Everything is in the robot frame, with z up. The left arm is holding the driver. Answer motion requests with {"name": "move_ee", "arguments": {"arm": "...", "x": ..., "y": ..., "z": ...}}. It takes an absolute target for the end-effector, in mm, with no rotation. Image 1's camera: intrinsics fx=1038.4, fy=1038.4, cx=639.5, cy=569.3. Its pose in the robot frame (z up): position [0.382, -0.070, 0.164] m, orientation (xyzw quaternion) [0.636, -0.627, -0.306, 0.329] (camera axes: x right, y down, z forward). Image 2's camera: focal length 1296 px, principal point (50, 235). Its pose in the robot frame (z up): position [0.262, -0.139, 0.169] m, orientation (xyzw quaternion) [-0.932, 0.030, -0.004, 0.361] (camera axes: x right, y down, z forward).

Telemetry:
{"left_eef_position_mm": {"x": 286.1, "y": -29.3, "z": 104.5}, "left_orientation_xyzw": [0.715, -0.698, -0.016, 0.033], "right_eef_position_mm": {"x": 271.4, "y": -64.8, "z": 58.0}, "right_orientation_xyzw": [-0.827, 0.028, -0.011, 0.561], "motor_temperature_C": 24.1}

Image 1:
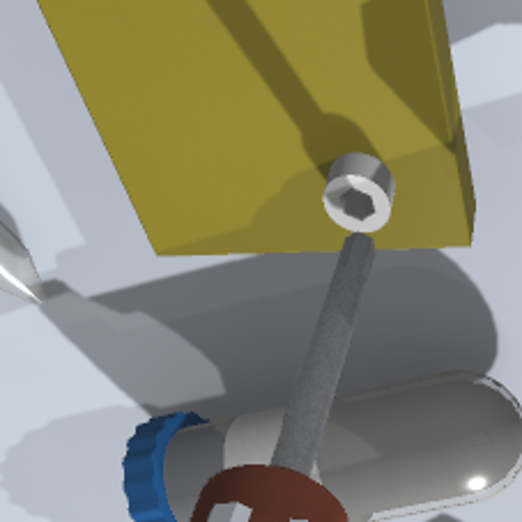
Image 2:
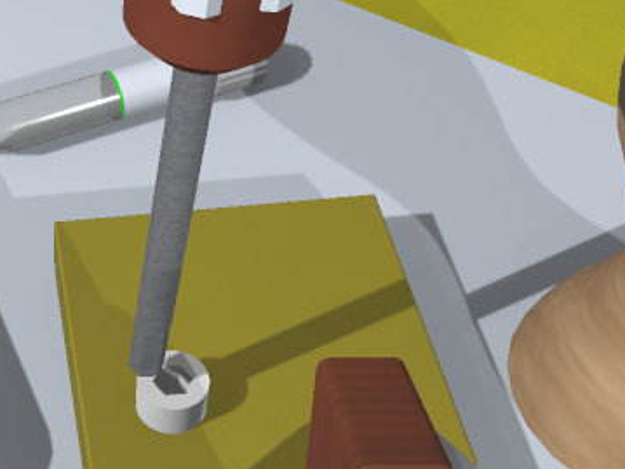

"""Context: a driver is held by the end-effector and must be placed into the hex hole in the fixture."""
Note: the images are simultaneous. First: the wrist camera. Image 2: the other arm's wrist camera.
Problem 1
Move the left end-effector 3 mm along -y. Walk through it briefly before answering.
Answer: Now at {"x": 286.1, "y": -29.3, "z": 104.5}
Move by {"x": 0.0, "y": -3.0, "z": 0.0}
x: 286.1 + 0.0 = 286.1
y: -29.3 - 3.0 = -32.3
z: 104.5 + 0.0 = 104.5
Answer: {"name": "move_ee", "arguments": {"arm": "left", "x": 286.1, "y": -32.3, "z": 104.5}}

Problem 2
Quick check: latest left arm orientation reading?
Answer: [0.715, -0.698, -0.016, 0.033]
